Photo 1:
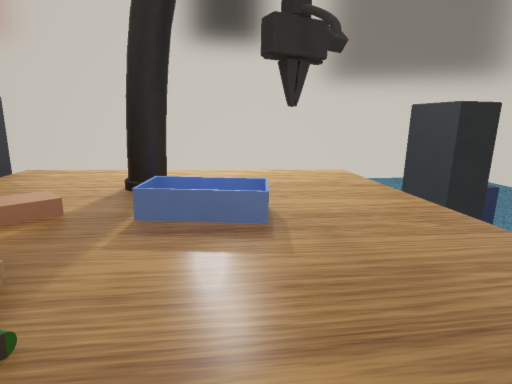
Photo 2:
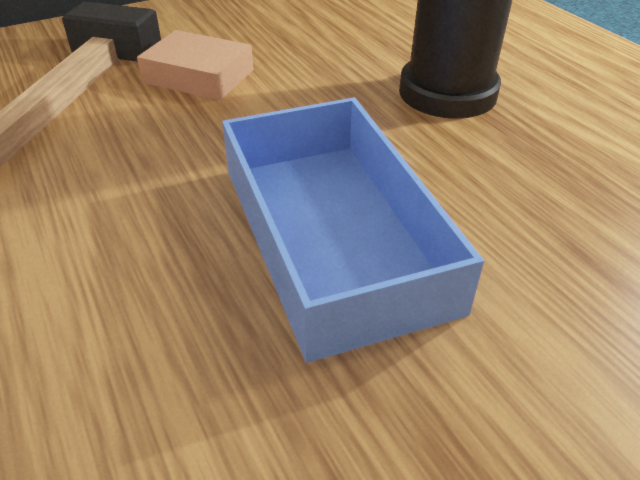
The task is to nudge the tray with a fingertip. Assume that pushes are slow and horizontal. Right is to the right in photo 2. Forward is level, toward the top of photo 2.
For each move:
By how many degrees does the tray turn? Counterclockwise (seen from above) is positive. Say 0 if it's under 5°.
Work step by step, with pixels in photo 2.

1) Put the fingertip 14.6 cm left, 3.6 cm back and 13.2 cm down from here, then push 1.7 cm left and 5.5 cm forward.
Center of mass: [334, 217]
Path: [411, 342] to [370, 263]
The line of the push goes through the center of mass.
That leaves almost no lever to turn it.
Answer: 0
